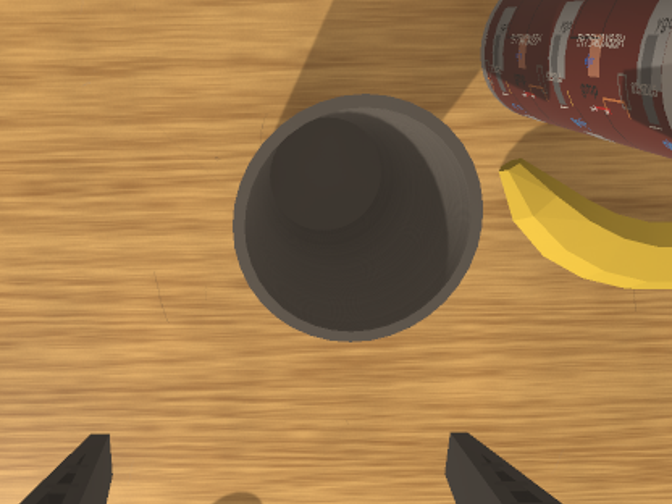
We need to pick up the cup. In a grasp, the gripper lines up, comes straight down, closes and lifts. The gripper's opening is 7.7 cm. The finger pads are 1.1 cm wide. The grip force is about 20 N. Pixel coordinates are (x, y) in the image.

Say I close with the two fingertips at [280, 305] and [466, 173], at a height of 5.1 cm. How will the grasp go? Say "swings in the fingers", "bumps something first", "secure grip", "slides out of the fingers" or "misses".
secure grip
